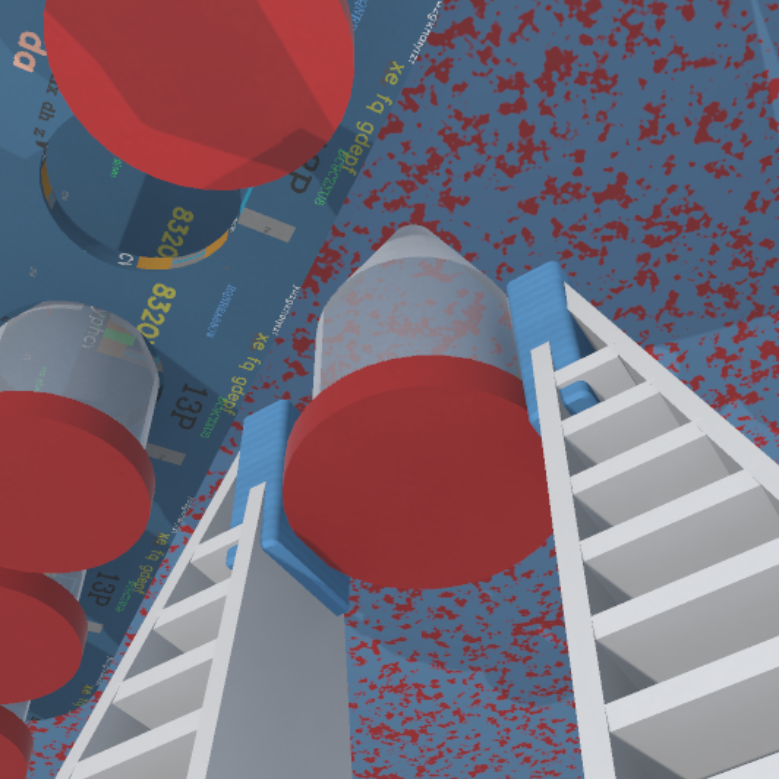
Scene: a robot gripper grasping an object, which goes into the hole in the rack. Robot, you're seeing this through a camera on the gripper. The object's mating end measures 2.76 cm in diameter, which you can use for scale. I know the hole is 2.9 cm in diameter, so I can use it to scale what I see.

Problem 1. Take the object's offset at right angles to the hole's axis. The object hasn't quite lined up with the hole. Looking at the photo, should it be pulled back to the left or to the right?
It should be pulled back to the left.
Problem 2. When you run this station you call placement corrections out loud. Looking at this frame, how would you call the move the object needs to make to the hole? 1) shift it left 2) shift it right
1
